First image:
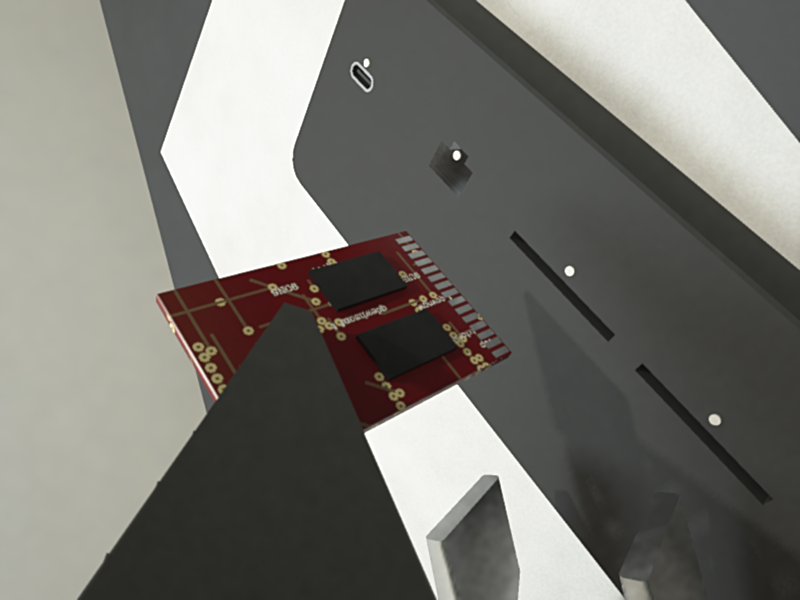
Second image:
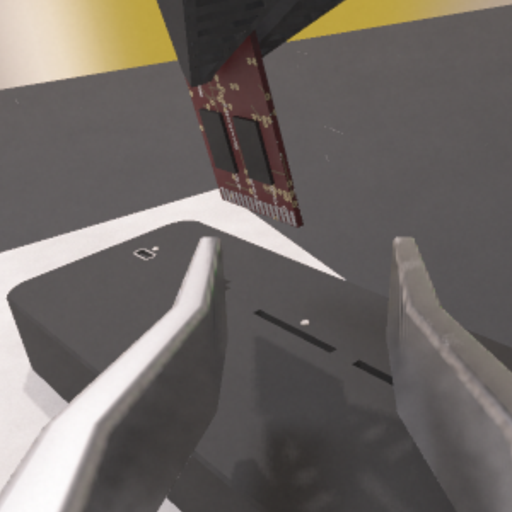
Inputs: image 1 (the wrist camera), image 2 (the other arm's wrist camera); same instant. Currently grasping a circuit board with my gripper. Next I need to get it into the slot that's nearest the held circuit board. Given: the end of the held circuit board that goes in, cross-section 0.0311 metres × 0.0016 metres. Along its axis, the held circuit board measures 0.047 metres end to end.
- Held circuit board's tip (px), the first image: (455, 290)
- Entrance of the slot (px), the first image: (559, 283)
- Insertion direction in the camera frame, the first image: [0.70, -0.20, 0.69]
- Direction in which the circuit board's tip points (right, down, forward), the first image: [0.73, -0.27, 0.62]
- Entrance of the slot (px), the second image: (292, 329)
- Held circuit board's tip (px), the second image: (260, 212)
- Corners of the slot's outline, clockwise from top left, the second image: (252, 313), (259, 309), (337, 348), (330, 353)
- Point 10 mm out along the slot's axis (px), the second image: (286, 294)
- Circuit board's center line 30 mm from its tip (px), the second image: (226, 89)
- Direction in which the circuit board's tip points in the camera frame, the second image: [0.22, 0.83, 0.52]
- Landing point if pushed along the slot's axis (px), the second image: (281, 323)
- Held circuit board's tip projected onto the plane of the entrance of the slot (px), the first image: (544, 266)
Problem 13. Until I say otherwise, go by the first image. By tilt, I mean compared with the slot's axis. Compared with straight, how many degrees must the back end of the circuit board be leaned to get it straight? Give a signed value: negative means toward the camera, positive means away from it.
-4.7°
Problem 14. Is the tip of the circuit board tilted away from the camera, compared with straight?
No
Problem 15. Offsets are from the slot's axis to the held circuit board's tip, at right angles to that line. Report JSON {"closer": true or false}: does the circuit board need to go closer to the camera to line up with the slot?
{"closer": true}
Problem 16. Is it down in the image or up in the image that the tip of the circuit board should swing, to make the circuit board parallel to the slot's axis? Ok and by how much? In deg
Down, 3.7°
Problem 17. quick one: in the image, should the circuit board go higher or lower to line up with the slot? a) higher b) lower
b
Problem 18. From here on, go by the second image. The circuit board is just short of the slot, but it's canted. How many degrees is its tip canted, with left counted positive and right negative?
-4.5°
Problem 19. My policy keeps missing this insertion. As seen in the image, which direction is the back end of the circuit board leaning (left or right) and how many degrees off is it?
Left, 4.5 degrees
